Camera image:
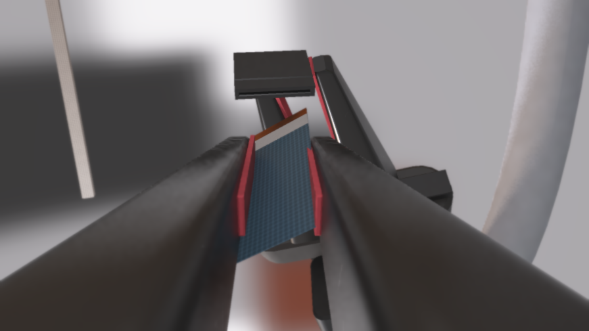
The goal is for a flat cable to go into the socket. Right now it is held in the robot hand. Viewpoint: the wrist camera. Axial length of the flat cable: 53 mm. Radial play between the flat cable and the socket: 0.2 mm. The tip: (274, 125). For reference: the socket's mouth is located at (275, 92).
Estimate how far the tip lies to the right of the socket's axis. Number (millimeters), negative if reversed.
-1.5

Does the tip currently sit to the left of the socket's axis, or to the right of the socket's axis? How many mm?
1.5 mm left

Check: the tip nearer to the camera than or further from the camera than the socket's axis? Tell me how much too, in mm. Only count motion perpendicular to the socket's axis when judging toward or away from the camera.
3.7 mm further

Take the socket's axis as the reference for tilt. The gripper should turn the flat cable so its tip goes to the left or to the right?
So the tip goes to the left.

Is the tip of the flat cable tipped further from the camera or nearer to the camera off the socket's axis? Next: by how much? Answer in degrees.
11 degrees further

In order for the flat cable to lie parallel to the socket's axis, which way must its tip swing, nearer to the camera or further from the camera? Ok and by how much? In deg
11 degrees nearer

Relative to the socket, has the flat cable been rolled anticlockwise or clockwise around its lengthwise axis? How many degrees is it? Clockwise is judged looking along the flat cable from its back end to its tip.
31 degrees anticlockwise

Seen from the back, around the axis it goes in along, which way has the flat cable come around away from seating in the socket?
Counterclockwise

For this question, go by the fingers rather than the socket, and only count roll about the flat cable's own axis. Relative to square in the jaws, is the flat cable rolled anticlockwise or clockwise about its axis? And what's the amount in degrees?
31 degrees anticlockwise
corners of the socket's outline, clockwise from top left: (239, 93), (310, 90), (310, 92), (239, 95)
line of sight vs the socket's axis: 35 degrees
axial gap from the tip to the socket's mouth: 11.7 mm
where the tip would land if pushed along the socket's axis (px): (272, 102)
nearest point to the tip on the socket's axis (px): (278, 115)
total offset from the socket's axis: 4.0 mm
